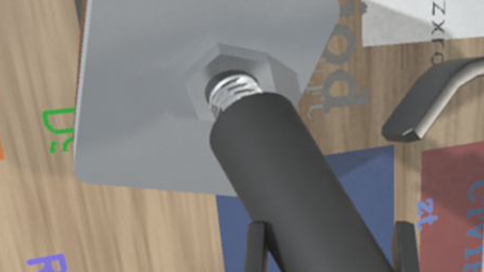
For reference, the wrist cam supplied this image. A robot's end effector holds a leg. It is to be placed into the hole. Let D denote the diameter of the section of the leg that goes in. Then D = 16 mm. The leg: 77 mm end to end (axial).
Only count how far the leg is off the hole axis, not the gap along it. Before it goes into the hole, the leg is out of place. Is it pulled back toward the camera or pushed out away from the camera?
Pulled back
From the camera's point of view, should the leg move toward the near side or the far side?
Toward the far side.
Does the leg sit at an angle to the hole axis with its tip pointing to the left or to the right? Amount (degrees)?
14° left
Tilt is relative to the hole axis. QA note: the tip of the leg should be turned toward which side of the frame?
Right
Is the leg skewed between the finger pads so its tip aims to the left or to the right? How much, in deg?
26° left
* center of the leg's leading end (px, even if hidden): [233, 96]
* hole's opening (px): [232, 92]
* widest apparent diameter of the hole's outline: 56 px
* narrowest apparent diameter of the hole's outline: 43 px
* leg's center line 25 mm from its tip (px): [267, 153]
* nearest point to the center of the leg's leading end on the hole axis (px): [235, 104]
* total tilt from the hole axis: 14°
